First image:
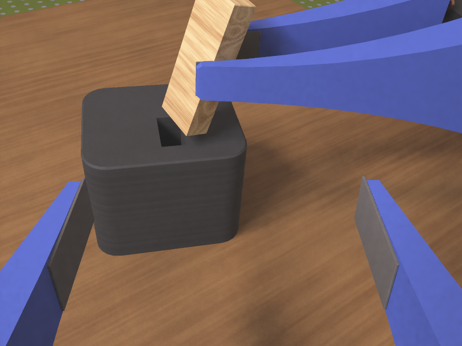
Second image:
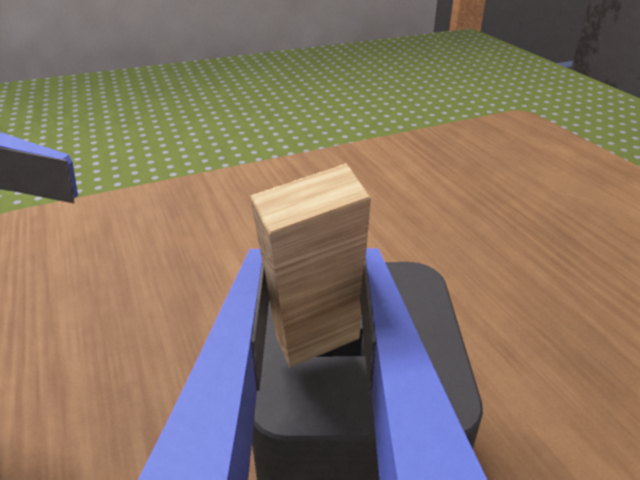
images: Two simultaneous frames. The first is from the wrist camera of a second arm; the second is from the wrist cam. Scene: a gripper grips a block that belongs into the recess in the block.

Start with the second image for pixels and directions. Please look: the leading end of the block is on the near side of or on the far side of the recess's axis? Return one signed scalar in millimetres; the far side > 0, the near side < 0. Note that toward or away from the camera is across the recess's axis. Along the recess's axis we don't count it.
-4.5
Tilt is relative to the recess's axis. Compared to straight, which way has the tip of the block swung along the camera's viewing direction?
Away from the camera
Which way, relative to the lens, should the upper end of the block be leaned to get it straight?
Away from the lens
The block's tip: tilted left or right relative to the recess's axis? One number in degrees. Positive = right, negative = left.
1
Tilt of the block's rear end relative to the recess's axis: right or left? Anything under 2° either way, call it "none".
none
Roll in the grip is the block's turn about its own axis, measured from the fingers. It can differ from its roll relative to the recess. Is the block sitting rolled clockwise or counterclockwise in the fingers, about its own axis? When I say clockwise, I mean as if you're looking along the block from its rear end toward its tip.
Counterclockwise
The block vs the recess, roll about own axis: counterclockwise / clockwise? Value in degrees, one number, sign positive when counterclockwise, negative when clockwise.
24
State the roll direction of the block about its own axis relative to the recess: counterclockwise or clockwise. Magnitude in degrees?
24° counterclockwise
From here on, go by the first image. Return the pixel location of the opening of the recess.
(171, 130)
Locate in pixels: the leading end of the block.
(183, 120)
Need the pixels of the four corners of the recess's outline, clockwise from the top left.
(156, 118), (180, 116), (187, 144), (161, 146)
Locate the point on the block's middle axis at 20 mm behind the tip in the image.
(199, 76)
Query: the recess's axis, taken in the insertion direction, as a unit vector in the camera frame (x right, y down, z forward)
[-0.06, 0.75, 0.66]
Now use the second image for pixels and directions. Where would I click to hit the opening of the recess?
(327, 342)
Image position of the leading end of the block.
(317, 337)
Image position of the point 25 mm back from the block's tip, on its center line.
(314, 282)
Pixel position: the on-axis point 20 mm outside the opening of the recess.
(327, 284)
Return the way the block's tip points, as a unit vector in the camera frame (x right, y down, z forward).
[0.02, 0.61, 0.79]
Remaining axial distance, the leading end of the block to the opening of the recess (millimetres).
6.5 mm
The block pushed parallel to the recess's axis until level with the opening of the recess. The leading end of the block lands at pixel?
(317, 355)
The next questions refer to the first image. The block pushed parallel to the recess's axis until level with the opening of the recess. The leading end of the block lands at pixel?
(183, 134)
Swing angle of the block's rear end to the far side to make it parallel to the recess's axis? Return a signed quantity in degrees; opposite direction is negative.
-1
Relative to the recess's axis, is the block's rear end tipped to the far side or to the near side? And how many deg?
1° to the far side
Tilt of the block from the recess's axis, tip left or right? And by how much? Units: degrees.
17° left
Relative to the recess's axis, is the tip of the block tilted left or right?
Left
